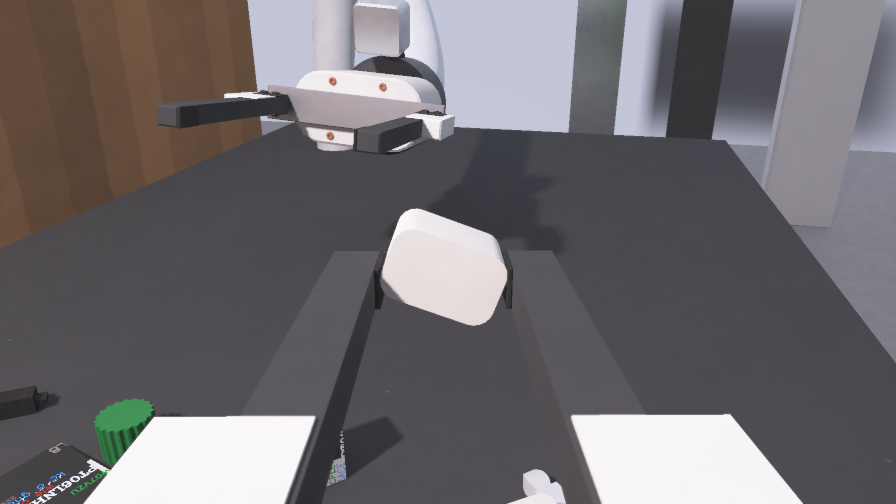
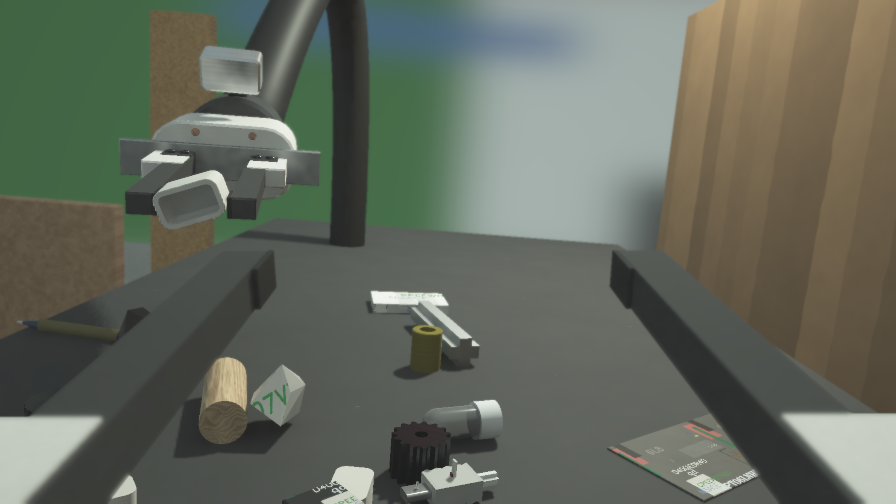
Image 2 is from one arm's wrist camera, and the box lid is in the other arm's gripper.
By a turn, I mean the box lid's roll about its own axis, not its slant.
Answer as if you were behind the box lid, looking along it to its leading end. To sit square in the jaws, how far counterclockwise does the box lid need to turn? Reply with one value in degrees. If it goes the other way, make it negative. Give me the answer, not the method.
20
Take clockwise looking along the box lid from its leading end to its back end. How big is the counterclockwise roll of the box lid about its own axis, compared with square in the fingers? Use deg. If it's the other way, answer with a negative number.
20
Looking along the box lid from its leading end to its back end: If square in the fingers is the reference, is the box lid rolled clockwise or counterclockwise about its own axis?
counterclockwise
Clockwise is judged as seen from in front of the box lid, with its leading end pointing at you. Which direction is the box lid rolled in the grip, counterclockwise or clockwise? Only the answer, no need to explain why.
counterclockwise
